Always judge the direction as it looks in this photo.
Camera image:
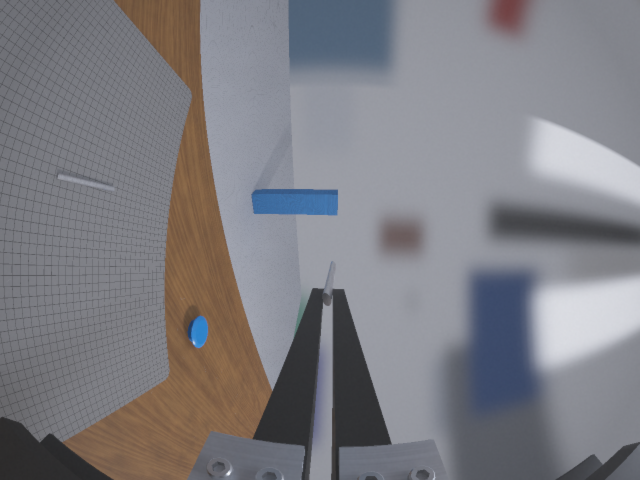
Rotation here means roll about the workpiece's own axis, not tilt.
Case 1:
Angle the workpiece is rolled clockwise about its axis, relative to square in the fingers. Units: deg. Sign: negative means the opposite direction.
-19
